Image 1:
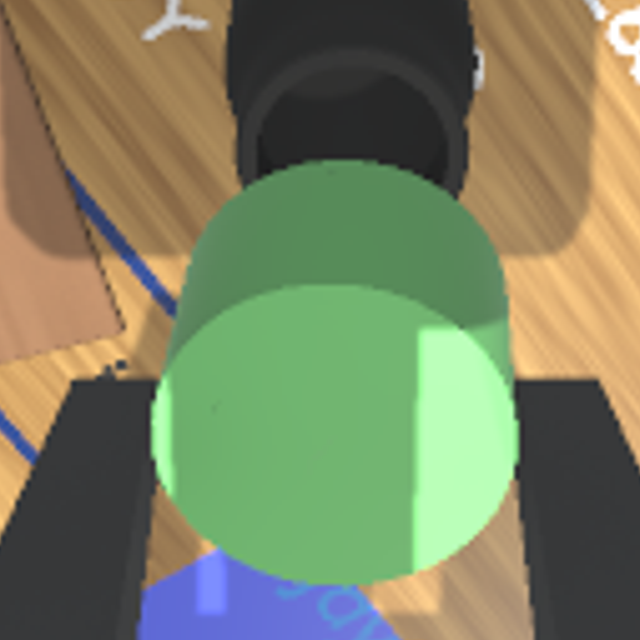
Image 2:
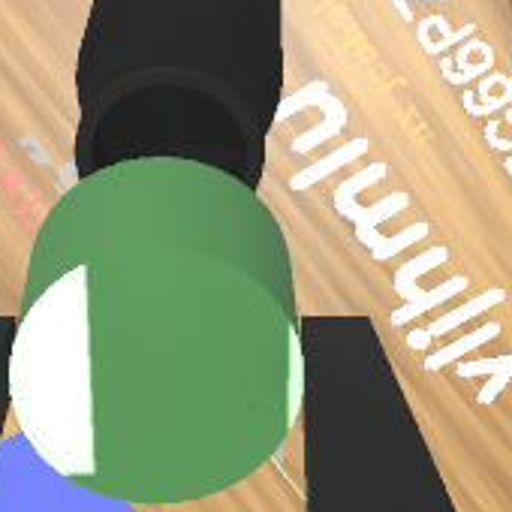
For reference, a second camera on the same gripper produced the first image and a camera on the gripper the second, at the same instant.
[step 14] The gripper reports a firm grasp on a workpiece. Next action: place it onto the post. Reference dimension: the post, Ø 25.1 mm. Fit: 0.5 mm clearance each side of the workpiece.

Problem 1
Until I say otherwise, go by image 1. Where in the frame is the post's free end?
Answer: [352, 156]

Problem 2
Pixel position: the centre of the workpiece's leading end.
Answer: [345, 304]

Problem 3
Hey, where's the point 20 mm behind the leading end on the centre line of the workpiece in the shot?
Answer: [335, 424]

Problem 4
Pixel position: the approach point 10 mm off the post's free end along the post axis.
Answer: [353, 195]

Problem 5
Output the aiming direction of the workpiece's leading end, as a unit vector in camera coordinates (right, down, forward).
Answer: [0.04, -0.51, 0.86]

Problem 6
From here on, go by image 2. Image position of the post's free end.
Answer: [169, 156]

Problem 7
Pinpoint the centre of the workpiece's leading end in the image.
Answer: [160, 276]

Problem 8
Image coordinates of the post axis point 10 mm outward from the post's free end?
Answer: [164, 190]

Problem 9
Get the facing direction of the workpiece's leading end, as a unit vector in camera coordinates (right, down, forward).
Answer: [-0.04, -0.36, 0.93]

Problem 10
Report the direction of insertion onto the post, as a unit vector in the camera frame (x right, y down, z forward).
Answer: [0.00, -0.39, 0.92]

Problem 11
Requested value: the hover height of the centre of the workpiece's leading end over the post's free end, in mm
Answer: 33 mm

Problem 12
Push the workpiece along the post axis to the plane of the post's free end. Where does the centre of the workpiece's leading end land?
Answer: [175, 152]

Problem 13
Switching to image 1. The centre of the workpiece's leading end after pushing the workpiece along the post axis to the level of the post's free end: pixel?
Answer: [343, 161]

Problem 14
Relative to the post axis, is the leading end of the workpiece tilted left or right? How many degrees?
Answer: Right, 3 deg

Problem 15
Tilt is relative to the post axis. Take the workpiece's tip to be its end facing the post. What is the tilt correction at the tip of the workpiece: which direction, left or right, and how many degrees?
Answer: Left, 3°

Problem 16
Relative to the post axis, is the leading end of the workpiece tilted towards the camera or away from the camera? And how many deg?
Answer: Towards, 2 deg

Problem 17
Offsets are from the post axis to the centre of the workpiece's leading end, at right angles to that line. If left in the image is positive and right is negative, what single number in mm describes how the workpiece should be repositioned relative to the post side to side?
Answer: -1 mm

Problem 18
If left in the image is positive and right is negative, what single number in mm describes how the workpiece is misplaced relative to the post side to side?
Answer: +1 mm

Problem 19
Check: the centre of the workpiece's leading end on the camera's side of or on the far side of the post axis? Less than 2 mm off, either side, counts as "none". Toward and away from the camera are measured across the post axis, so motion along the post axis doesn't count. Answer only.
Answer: none
